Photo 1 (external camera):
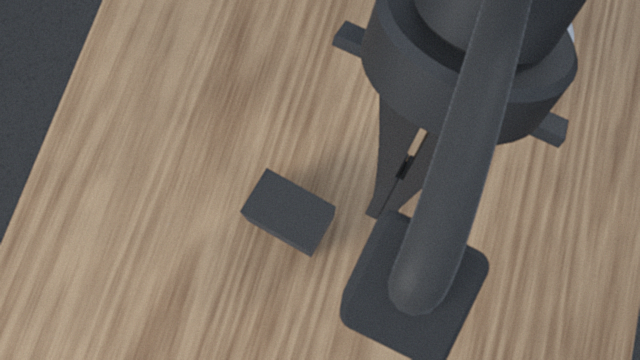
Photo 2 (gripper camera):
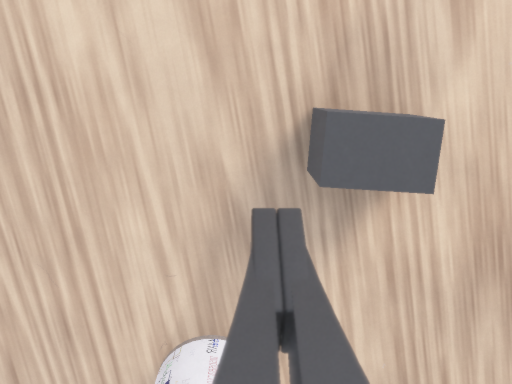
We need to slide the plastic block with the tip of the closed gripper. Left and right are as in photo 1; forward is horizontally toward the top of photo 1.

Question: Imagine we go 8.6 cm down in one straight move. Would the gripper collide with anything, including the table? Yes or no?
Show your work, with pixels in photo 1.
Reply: Path of the gripper's tip: (382, 207) to (369, 228)
Height above the table: 13.5 cm to 5.0 cm
Nothing is in the way.
Answer: No
